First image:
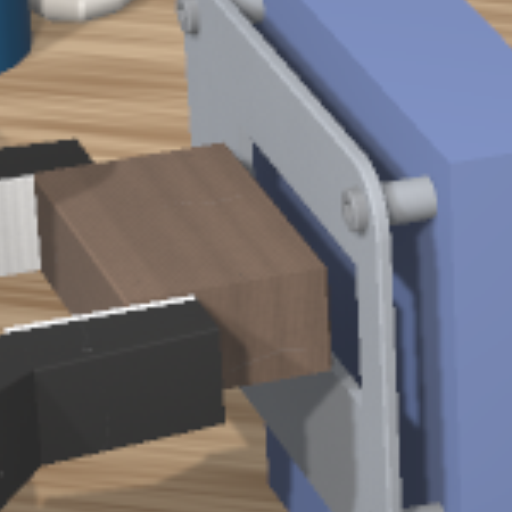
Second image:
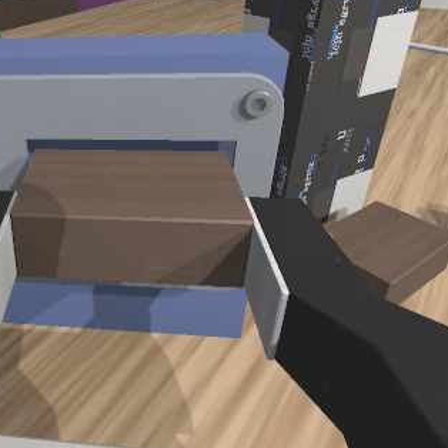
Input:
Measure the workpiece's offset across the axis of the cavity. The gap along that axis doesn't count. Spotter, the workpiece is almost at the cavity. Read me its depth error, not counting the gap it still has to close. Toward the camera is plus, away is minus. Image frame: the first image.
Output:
+0.8 mm
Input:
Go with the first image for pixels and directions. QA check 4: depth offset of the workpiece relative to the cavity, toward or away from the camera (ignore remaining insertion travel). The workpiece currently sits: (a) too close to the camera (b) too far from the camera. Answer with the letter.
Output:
a
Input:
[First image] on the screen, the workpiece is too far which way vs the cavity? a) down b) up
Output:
b
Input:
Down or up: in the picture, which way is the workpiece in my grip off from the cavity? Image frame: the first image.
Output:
up
